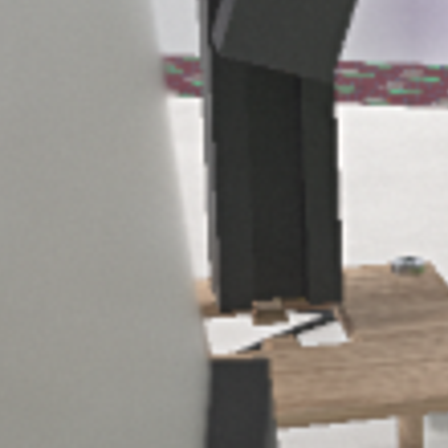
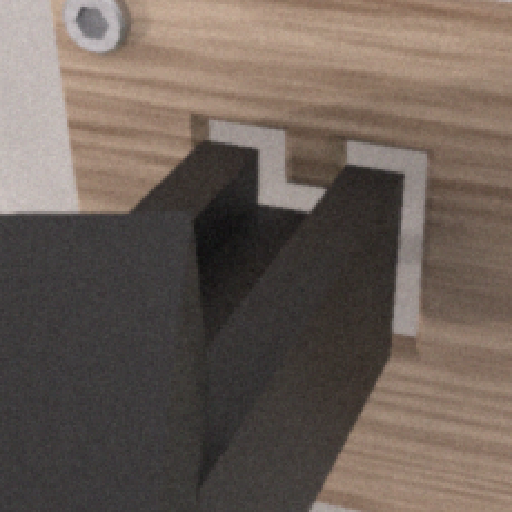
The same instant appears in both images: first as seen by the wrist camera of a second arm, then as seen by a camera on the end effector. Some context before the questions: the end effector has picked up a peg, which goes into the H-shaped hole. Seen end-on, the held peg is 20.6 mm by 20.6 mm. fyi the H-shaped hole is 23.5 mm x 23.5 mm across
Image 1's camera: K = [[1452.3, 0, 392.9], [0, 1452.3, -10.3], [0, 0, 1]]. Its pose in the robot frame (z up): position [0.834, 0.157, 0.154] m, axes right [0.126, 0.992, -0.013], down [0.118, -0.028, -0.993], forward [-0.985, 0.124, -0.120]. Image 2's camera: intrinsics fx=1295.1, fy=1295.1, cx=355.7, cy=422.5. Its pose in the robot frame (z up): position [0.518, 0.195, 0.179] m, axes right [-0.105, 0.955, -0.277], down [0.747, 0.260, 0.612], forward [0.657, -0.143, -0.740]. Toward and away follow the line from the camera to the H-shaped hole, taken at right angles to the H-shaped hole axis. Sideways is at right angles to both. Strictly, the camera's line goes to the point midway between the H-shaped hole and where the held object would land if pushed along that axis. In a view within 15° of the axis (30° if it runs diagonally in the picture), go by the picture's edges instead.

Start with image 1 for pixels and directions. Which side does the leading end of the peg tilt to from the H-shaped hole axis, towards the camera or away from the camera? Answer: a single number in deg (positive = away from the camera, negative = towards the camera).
-5

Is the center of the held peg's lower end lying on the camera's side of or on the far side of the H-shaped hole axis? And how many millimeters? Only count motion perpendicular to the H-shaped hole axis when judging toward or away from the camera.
Far side, 2 mm

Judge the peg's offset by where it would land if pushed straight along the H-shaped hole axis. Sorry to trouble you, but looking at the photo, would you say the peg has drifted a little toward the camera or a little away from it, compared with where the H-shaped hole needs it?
away
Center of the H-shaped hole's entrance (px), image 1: [275, 321]
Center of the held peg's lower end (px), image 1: [274, 293]
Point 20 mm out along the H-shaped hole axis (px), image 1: [272, 207]
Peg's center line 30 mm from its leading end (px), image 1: [267, 119]
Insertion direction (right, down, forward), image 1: [0.01, 0.99, 0.12]
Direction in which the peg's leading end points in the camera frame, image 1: [0.04, 1.00, 0.03]
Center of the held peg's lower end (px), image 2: [299, 250]
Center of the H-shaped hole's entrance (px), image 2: [310, 241]
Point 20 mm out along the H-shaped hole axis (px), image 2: [245, 350]
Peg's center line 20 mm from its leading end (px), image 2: [229, 347]
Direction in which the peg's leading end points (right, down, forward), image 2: [0.28, -0.54, 0.80]
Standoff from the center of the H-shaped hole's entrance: 4 mm
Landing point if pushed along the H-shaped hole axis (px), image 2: [312, 229]
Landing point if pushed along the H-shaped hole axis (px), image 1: [275, 318]

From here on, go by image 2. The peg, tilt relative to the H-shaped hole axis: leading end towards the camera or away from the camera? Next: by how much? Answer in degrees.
Away, 5 degrees
